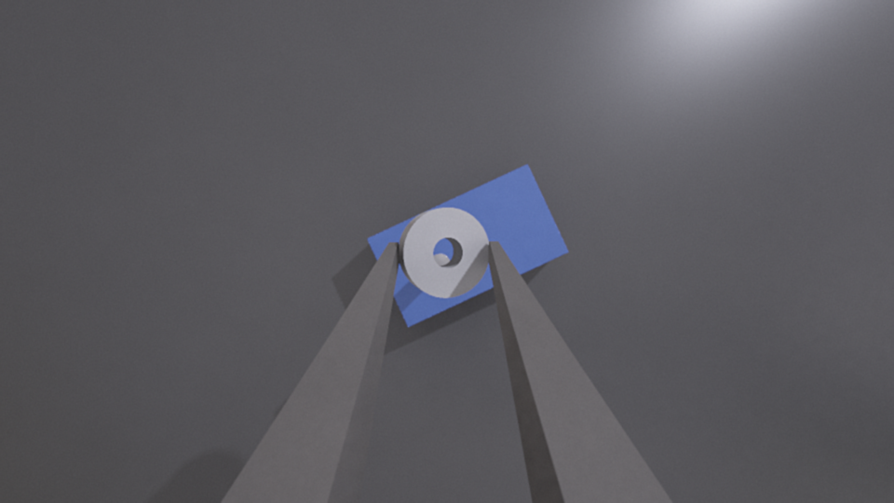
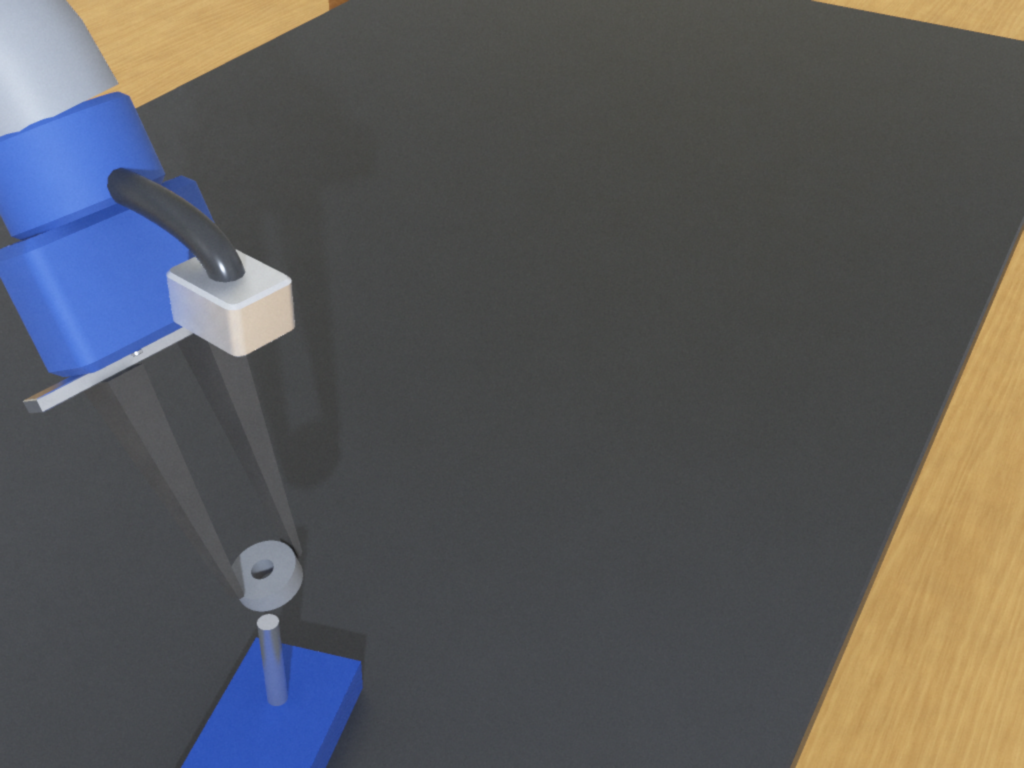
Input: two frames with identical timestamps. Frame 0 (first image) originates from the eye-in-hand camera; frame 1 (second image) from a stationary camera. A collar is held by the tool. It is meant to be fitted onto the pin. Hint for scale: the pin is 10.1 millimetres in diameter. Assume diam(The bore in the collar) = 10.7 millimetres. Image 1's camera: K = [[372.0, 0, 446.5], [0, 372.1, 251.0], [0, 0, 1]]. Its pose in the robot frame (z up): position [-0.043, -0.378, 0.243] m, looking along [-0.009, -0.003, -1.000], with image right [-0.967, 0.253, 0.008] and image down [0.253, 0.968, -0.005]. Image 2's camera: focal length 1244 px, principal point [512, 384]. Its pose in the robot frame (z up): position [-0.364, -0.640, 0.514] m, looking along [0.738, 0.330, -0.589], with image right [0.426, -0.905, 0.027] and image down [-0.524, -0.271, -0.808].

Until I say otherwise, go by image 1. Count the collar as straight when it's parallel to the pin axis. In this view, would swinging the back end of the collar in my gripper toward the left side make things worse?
No
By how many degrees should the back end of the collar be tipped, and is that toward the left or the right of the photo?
17.0°, toward the left.
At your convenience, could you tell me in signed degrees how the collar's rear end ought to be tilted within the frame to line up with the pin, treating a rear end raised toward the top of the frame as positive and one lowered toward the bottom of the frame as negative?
+3.0°
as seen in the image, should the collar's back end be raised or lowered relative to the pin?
it should be raised.
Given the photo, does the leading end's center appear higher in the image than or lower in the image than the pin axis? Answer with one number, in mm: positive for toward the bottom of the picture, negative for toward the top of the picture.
-6
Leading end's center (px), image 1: [439, 251]
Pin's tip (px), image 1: [439, 265]
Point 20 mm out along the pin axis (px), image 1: [439, 266]
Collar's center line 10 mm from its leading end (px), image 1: [447, 252]
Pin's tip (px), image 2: [267, 622]
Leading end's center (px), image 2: [270, 582]
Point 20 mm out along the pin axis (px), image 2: [264, 591]
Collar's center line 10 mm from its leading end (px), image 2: [262, 569]
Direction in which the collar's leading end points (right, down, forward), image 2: [0.20, 0.66, 0.72]
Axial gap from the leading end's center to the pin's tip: 30 mm
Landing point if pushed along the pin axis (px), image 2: [276, 628]
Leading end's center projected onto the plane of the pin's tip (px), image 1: [440, 251]
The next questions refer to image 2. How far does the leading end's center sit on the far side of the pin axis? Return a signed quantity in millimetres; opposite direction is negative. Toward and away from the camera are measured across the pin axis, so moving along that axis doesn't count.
-5
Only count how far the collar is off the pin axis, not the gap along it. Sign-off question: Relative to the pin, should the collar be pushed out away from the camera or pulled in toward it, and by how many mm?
Out away from the camera, 5 mm
